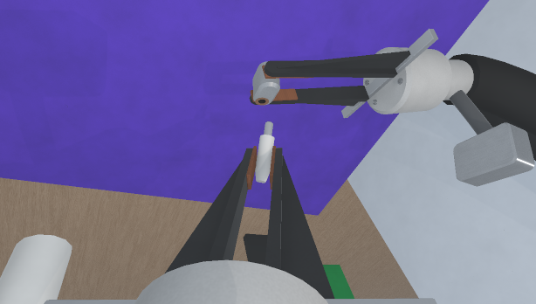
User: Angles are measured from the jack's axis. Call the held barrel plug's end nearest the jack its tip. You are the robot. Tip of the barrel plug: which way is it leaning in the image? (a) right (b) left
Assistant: a
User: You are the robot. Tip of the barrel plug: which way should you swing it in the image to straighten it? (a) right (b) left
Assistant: b
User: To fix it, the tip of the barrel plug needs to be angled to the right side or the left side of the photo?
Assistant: It needs to be angled to the left side.
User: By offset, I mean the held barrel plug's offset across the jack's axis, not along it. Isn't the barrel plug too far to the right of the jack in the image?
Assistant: Yes
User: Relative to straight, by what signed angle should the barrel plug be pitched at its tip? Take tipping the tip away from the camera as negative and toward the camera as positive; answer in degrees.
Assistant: -4°
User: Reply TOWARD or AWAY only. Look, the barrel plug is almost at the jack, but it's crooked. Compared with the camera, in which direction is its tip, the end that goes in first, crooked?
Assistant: TOWARD
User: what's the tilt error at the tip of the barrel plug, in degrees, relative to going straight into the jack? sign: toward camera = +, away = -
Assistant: +4°
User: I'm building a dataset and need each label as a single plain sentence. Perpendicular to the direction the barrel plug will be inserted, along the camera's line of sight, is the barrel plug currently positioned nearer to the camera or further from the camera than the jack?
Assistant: It is positioned nearer to the camera.
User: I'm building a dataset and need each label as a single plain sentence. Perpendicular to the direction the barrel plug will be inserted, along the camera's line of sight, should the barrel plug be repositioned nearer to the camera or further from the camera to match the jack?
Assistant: It should be repositioned further from the camera.
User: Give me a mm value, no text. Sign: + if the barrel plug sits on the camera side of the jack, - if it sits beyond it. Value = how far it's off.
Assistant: 10.5
